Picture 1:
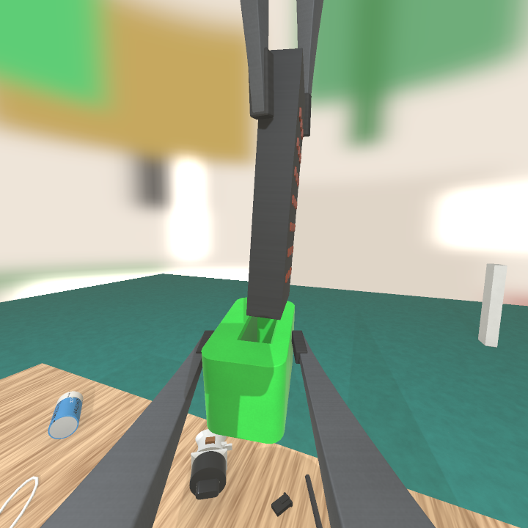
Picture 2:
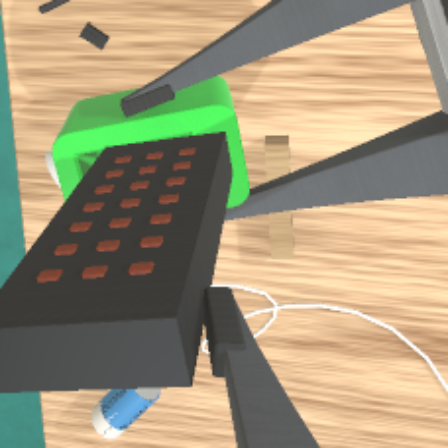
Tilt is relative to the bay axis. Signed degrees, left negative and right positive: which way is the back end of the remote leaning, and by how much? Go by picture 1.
+3.5°

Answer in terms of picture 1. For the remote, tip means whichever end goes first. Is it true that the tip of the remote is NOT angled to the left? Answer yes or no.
no

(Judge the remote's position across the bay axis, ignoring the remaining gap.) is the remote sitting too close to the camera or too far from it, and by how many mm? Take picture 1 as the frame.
too close to the camera, 15 mm

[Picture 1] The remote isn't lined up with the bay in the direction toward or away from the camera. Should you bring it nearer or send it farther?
Farther

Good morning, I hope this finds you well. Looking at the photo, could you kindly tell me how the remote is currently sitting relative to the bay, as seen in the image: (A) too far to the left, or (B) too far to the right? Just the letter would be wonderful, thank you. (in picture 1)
B

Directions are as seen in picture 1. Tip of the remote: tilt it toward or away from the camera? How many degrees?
Away, 7.9°
